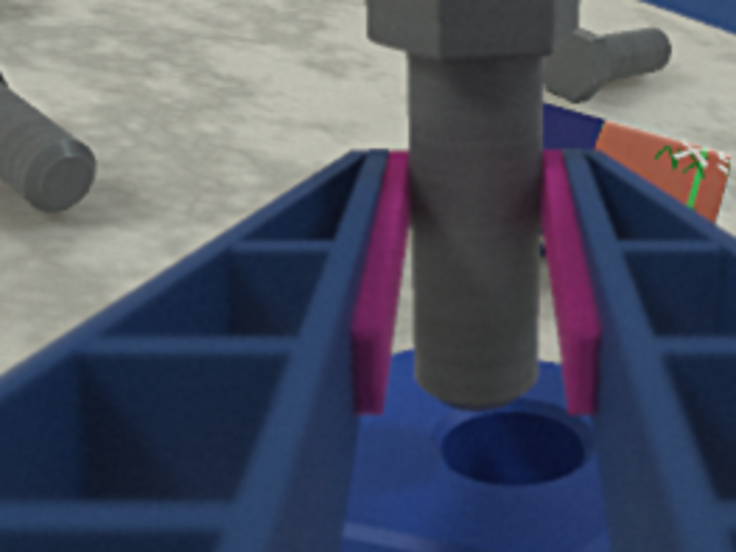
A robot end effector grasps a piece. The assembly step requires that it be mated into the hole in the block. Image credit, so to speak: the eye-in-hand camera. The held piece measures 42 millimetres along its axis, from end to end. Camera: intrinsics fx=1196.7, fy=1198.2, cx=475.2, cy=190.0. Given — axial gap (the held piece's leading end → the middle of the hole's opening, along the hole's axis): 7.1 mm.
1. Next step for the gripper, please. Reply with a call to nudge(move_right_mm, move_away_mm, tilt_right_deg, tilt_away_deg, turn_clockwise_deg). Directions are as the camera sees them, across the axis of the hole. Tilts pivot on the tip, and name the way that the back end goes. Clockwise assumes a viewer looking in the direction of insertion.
nudge(3.7, 2.5, 0, 1, 0)
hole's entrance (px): [512, 439]
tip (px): [476, 389]
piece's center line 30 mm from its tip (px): [475, 95]
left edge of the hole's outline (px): [440, 438]
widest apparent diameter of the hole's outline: 144 px
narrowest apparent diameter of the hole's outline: 76 px
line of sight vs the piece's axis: 60.0 degrees
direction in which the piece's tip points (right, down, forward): [0.00, 0.94, 0.35]
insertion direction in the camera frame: [0.00, 0.94, 0.34]
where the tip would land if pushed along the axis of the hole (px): [476, 451]
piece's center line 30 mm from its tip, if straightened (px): [476, 93]
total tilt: 0.9 degrees
